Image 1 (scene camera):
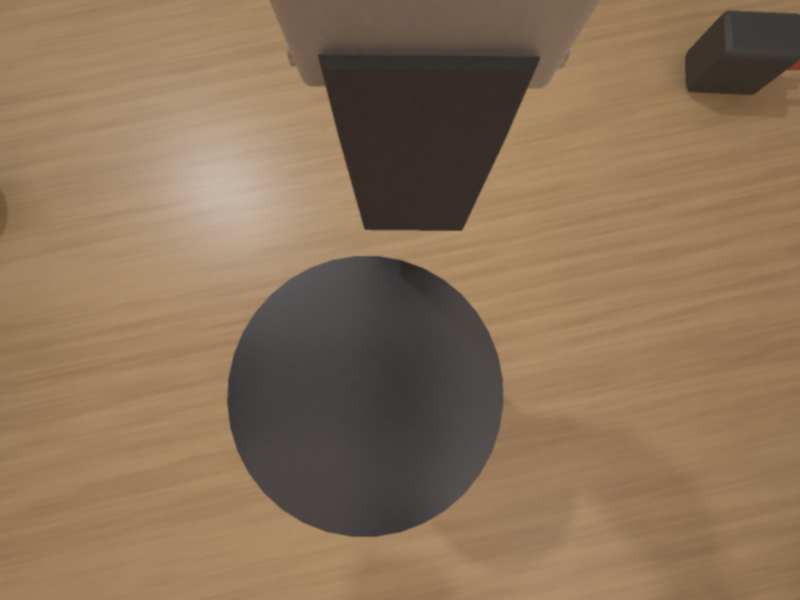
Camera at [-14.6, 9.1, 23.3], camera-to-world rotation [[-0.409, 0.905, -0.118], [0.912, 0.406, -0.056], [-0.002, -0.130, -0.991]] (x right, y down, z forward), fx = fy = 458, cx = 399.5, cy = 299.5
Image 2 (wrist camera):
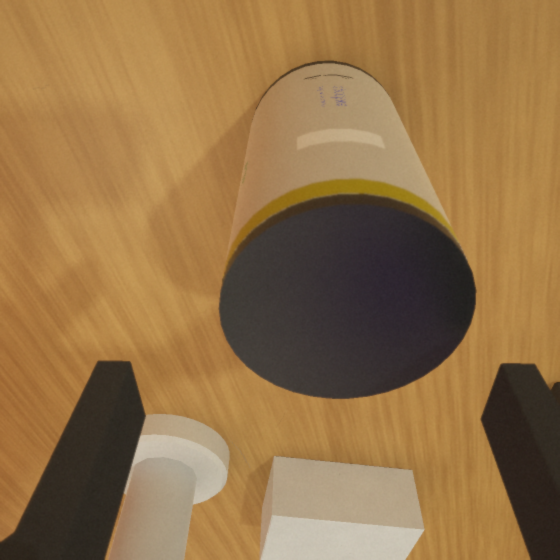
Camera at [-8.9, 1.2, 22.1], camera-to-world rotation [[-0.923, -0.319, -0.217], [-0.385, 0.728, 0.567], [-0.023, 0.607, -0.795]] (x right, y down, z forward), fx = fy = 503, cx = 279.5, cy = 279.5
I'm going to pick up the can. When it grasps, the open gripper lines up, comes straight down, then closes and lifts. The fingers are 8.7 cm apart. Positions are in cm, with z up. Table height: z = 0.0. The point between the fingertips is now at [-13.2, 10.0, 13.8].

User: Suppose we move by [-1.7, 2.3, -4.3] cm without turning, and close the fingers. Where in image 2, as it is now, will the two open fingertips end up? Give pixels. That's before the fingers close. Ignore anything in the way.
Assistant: [202, 349] and [451, 350]

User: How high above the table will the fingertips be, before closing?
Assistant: 9.5 cm

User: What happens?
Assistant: It slips out as the fingers close.
